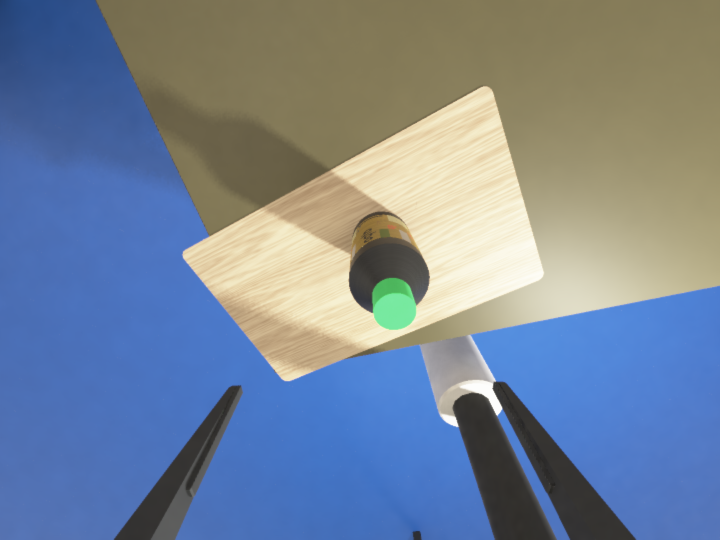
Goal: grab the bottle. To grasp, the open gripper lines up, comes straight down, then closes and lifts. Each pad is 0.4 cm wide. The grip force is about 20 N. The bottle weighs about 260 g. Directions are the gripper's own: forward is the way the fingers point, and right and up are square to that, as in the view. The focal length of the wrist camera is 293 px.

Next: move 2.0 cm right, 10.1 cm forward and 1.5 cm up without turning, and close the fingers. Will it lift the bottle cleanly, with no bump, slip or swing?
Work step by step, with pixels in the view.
Open fingertips: [321, 257] and [466, 254]
Their height above the table: 12.2 cm
Way in: clear.
Between the pads: nothing. They close 1.1 cm to the side of it.
Answer: No
